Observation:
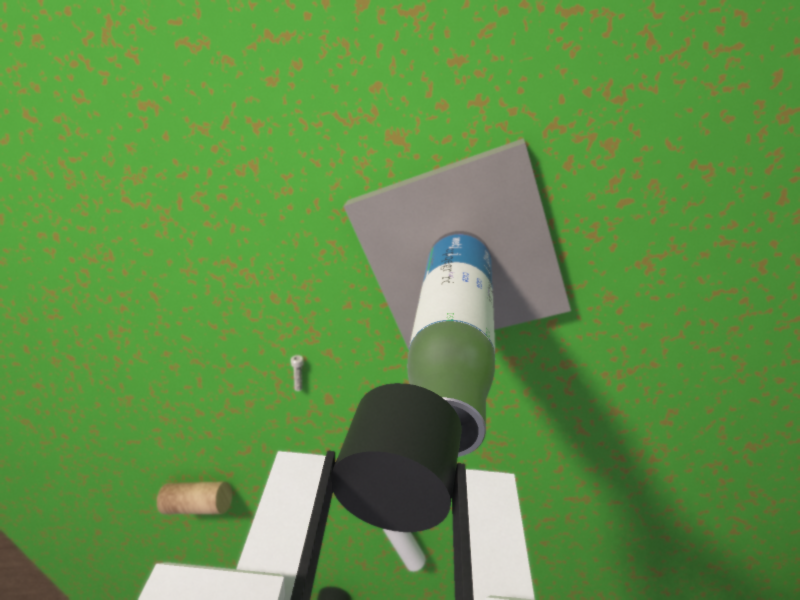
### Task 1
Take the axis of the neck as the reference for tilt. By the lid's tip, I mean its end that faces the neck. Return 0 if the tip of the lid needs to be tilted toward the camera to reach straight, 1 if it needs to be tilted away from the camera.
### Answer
1
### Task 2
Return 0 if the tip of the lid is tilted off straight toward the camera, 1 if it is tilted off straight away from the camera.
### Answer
0
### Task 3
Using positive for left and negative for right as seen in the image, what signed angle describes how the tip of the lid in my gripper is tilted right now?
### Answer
-4°
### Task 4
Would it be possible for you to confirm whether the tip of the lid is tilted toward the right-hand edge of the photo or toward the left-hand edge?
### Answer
It is tilted toward the right-hand edge.
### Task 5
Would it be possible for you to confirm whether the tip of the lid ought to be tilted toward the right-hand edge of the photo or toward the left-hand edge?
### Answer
It ought to be tilted toward the left-hand edge.
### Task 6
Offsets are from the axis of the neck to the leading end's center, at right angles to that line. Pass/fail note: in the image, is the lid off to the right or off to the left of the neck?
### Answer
Off to the left
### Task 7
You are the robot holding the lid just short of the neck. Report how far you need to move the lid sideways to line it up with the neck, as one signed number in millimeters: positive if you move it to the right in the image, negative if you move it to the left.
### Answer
+9.1 mm
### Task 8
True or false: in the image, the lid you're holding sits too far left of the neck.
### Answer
True
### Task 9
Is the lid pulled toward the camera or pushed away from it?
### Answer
pulled
